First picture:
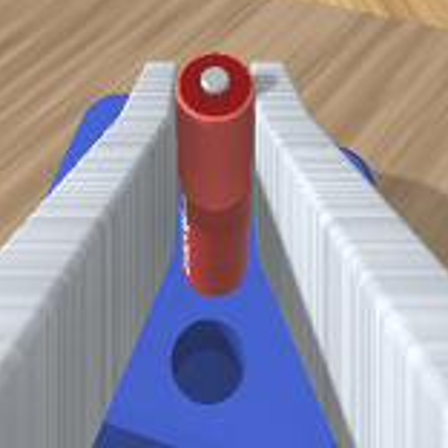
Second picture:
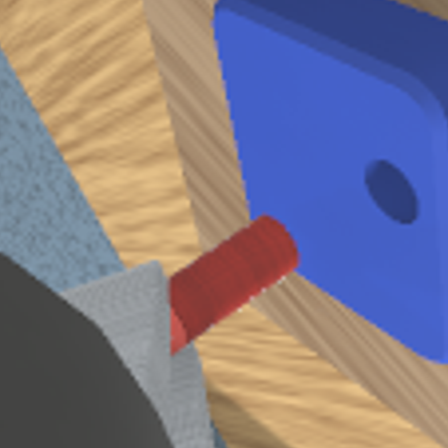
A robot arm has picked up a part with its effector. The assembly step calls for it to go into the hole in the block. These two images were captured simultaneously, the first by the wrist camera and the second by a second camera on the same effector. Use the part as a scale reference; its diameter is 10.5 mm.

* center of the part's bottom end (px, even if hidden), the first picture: [215, 262]
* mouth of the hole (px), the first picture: [208, 360]
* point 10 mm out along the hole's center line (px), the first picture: [208, 330]
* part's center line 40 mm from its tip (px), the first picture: [215, 103]
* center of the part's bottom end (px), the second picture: [279, 241]
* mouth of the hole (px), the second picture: [391, 191]
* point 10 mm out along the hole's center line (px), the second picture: [347, 222]
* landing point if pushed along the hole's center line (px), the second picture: [368, 180]
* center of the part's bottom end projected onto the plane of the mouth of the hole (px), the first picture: [215, 324]
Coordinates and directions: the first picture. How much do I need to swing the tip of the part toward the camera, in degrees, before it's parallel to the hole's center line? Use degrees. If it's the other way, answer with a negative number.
0.0
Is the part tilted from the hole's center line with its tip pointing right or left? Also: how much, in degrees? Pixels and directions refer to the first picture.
0.0 deg
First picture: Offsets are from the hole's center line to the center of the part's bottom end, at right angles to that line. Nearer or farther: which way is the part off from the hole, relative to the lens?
Farther
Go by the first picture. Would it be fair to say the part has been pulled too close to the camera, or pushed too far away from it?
pushed
